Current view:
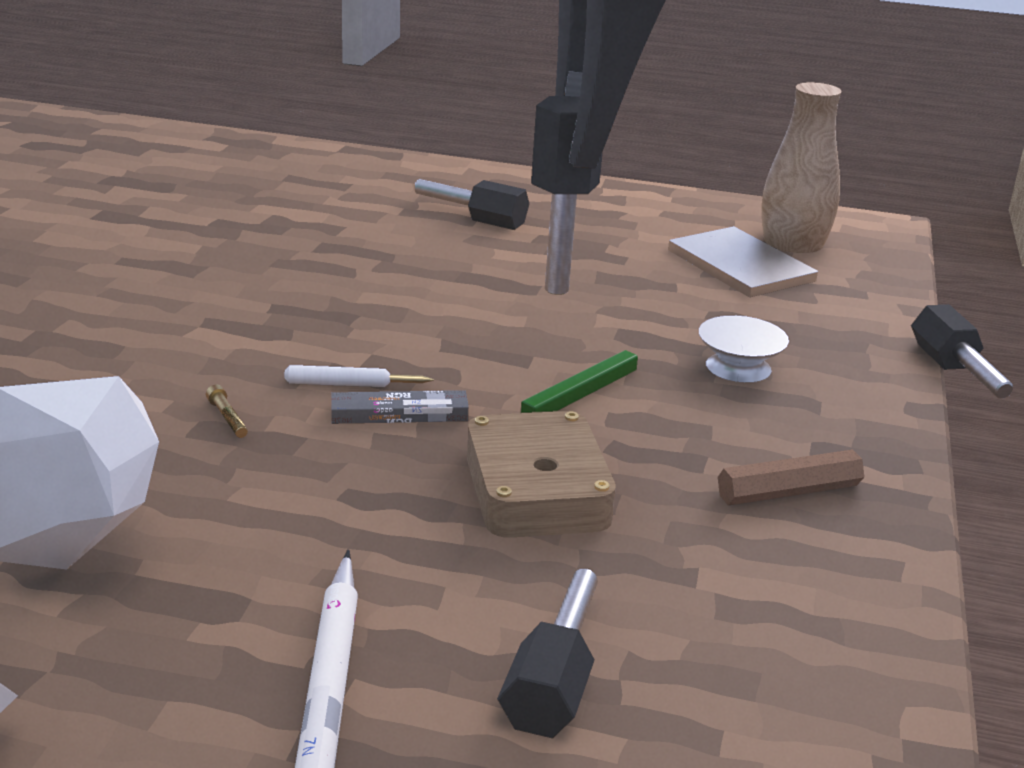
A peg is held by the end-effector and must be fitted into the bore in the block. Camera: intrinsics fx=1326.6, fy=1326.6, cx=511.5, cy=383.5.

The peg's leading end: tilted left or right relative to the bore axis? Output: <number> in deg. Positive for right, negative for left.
-1
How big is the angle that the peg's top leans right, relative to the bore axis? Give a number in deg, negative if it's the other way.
1
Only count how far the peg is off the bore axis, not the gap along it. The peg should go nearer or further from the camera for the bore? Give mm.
Nearer, 1.6 mm.
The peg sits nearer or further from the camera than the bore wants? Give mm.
Further, 1.6 mm.
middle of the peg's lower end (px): (556, 290)
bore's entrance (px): (545, 463)
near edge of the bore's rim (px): (544, 470)
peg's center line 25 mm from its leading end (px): (562, 221)
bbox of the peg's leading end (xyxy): [546, 286, 566, 294]
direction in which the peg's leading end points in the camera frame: [-0.06, 0.89, 0.46]
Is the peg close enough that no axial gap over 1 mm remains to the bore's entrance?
no
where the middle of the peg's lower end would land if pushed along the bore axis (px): (544, 461)
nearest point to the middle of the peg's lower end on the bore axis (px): (557, 293)
